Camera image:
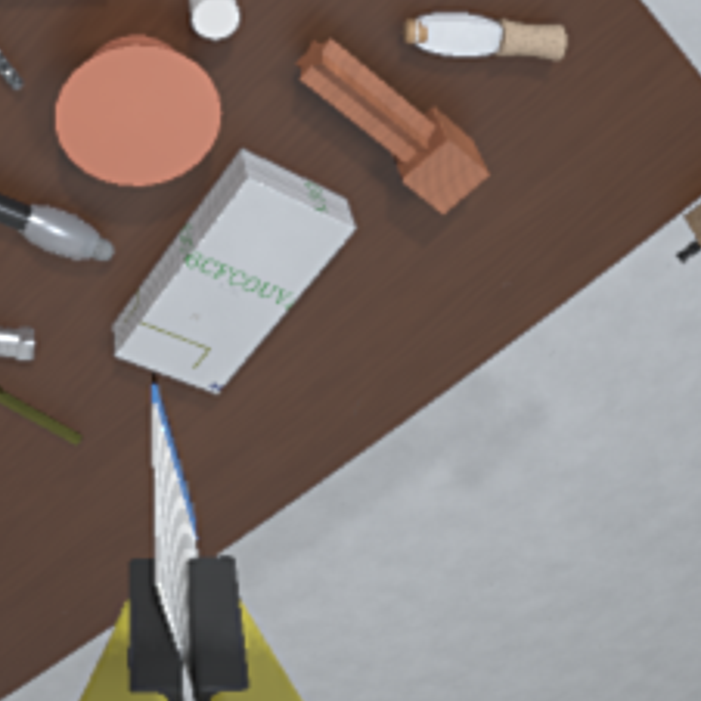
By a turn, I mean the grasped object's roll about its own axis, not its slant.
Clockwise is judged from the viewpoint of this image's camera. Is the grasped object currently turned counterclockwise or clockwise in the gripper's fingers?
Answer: Counterclockwise
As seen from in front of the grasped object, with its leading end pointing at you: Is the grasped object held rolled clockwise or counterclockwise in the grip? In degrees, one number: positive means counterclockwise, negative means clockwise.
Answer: -13.3
